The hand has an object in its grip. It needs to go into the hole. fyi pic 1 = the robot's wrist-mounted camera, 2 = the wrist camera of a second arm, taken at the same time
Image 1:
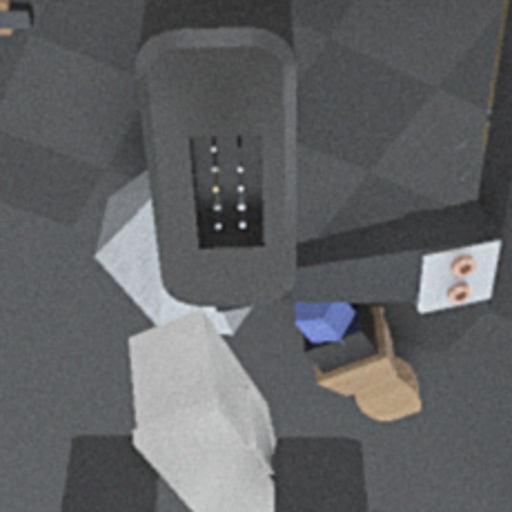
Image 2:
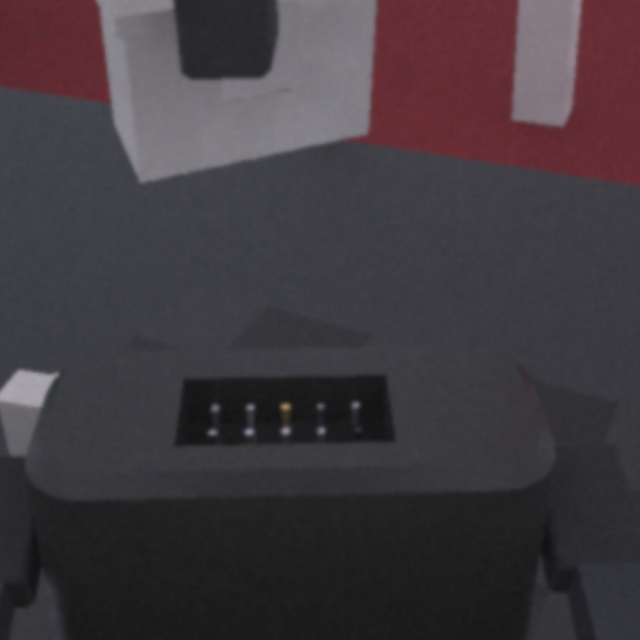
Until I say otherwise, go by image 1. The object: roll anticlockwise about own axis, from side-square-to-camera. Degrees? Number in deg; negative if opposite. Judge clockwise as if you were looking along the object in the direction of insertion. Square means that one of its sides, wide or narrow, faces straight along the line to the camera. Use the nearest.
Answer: 18

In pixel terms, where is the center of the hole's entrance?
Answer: [228, 194]

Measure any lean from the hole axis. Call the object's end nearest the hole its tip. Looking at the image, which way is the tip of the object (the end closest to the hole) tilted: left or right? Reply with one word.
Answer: left

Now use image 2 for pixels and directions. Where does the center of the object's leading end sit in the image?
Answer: [241, 130]

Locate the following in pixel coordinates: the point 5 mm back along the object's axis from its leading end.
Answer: [240, 89]

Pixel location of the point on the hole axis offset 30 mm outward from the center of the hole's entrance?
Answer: [283, 182]

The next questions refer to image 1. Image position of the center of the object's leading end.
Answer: [201, 371]

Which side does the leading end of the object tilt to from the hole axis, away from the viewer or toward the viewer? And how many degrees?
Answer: Away, 1°

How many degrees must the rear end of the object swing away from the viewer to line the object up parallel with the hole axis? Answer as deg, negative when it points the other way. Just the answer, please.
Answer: 1

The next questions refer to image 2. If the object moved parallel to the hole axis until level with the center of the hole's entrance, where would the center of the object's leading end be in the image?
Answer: [249, 387]

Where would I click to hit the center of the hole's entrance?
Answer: [285, 408]

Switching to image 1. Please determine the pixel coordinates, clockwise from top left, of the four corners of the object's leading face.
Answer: [128, 336], [201, 306], [266, 402], [200, 428]

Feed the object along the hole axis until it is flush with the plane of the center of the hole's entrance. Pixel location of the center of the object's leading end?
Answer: [206, 214]

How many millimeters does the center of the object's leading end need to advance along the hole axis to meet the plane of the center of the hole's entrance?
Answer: 34 mm

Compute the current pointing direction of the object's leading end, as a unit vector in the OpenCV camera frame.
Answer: [-0.17, -0.61, 0.78]

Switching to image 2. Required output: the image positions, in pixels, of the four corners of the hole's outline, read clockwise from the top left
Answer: [183, 378], [386, 374], [396, 441], [173, 446]

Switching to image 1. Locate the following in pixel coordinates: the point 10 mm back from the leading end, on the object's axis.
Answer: [210, 427]

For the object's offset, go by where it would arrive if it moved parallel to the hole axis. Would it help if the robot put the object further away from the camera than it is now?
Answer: No

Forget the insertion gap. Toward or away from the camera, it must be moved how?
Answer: Toward the camera

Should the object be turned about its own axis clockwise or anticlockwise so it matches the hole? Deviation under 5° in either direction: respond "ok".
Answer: Clockwise

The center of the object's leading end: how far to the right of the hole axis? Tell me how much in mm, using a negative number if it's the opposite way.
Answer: -4

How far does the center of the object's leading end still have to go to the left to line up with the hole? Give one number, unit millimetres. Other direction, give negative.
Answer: -4

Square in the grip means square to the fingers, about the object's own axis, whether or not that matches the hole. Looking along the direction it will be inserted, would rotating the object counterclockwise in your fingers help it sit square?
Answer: No

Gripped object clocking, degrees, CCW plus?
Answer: +25°

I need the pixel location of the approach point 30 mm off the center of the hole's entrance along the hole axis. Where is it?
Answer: [227, 328]

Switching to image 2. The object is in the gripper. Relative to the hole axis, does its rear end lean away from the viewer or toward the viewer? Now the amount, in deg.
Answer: Toward, 9°

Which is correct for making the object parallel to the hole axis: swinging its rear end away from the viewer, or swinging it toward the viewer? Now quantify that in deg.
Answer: Away, 9°

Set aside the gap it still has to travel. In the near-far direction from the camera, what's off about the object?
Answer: It's too far from the camera.

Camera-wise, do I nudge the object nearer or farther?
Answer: nearer
